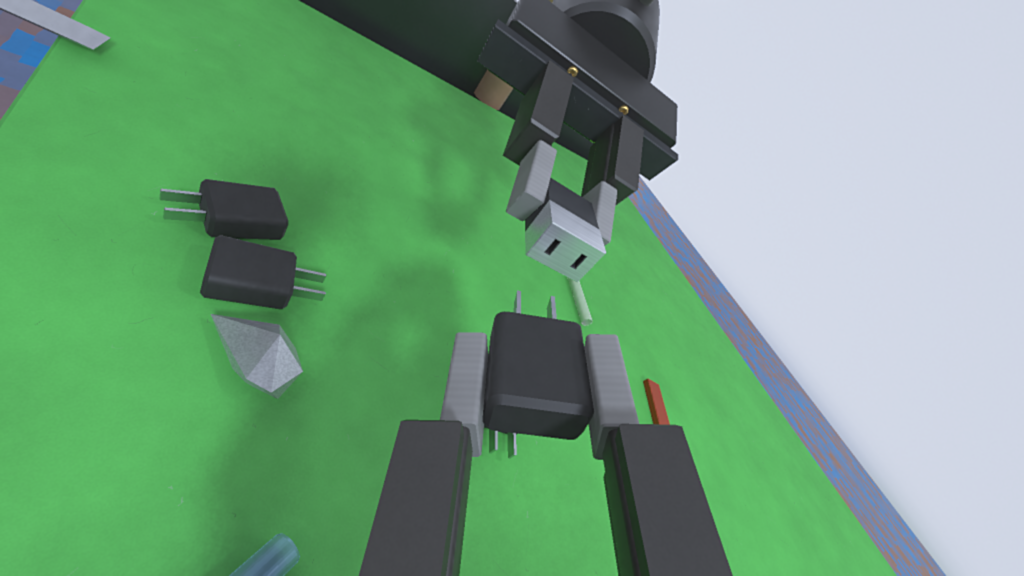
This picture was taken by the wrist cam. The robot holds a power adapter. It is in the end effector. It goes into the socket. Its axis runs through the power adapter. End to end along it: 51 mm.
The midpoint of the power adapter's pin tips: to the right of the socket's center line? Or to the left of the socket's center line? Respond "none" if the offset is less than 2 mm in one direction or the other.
left
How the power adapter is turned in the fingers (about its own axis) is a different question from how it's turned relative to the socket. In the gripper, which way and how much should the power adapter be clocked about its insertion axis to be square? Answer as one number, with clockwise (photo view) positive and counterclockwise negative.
-11°
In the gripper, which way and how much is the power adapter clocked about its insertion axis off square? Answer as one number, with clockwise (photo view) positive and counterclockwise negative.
11°
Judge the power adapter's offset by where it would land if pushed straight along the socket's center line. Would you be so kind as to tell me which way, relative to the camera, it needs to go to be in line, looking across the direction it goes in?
Toward the camera
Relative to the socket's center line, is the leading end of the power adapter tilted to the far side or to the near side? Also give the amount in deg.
far side, 1°
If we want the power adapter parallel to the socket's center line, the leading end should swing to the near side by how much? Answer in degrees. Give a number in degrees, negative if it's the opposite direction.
1
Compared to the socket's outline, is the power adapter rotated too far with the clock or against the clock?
against
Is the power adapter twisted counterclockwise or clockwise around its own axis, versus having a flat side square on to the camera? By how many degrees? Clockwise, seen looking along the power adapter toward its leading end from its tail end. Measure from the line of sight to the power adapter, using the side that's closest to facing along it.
clockwise, 14°
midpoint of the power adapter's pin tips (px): [534, 299]
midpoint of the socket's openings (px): [565, 254]
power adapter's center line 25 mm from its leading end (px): [535, 349]
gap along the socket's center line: 15.5 mm
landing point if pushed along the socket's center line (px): [533, 273]
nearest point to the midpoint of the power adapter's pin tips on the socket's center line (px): [569, 279]
